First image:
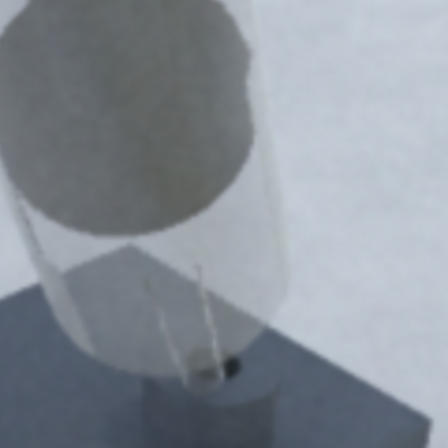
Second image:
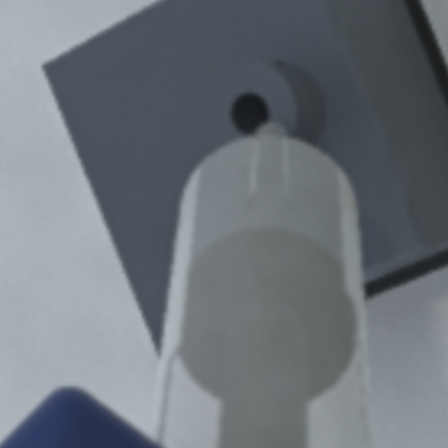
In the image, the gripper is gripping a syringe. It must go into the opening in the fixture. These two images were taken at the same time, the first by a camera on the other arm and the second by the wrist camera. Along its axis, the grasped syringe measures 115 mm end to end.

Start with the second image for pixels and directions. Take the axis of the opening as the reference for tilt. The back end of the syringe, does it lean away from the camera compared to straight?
No

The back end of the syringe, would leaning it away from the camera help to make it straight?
Yes

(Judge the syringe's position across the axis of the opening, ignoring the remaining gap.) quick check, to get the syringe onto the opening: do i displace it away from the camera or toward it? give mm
away from the camera, 4 mm

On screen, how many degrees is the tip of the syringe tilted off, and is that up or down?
24°, up

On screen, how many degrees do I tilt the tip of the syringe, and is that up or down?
24°, down

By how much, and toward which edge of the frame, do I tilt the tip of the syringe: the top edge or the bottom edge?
24° toward the bottom edge

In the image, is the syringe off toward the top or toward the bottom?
Bottom

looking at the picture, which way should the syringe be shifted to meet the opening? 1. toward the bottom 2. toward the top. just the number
2
